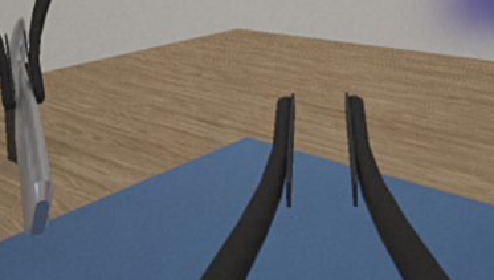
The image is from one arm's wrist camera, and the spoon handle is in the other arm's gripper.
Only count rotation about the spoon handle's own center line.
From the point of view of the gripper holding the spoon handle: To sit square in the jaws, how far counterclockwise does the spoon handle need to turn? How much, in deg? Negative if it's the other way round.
-18
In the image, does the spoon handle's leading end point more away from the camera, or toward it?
toward
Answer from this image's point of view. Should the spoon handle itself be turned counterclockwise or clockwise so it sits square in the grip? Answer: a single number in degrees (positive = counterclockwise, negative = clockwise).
18
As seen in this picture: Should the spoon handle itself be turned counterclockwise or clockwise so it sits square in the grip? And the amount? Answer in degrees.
counterclockwise, 18 degrees
